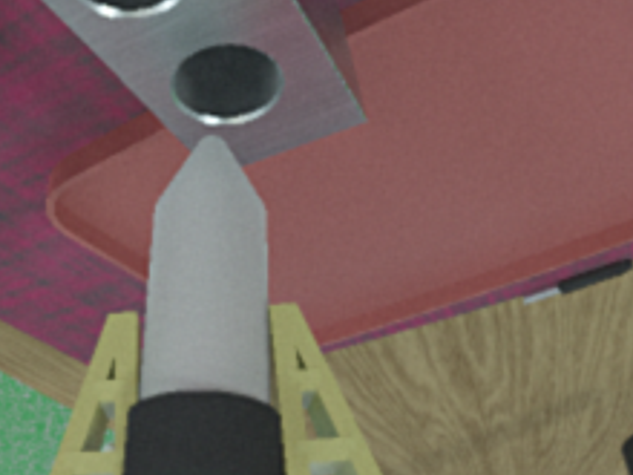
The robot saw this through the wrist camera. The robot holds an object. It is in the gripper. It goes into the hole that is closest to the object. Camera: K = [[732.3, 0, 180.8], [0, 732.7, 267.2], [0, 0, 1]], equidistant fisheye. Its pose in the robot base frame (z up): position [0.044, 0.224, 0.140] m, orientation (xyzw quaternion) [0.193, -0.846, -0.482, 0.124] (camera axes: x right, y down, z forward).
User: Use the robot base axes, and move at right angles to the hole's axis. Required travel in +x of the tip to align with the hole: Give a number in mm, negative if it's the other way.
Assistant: 1.9
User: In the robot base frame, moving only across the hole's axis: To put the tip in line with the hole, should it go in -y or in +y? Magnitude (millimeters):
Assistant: 10.3 mm -y
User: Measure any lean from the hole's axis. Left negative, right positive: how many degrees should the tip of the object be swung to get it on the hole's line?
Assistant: -4°
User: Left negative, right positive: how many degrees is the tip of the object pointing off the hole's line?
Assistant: 4°
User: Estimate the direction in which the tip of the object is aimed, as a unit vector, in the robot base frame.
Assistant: [-0.10, 0.04, -0.99]
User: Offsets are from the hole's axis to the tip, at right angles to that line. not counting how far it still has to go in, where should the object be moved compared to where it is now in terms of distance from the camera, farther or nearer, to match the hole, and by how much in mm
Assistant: nearer, 9.7 mm
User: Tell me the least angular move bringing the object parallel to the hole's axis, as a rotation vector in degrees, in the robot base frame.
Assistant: [-2, -6, 0]
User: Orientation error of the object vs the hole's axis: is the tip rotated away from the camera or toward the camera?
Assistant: away
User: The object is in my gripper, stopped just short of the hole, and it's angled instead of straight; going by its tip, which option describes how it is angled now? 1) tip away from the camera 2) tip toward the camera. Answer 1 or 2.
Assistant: 1
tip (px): (212, 144)
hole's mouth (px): (227, 86)
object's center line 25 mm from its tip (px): (209, 244)
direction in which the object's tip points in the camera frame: [0.05, -0.82, 0.57]
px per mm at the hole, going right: 5.1
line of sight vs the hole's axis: 46°
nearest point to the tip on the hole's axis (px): (229, 110)
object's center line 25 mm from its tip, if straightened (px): (218, 251)
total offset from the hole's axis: 10.4 mm
